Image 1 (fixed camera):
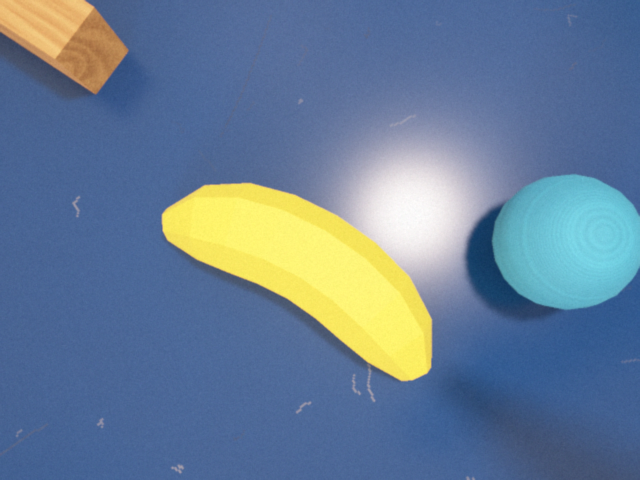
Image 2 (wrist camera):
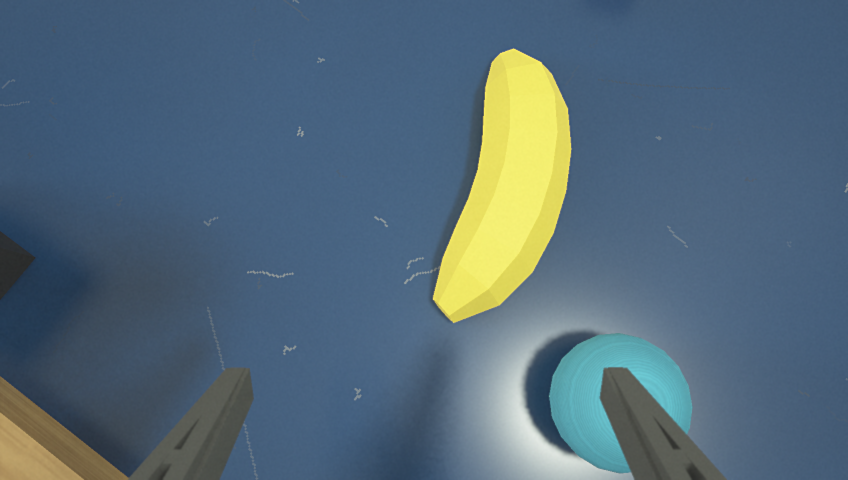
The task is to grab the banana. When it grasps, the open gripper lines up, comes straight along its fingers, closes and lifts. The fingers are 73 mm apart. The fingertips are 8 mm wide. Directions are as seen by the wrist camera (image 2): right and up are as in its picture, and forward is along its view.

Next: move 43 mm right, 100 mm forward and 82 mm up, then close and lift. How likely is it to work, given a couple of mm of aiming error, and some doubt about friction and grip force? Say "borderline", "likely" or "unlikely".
borderline

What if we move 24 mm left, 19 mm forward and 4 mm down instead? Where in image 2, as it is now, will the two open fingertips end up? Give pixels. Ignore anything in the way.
[173, 379] and [476, 379]

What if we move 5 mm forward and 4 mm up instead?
[258, 361] and [594, 361]
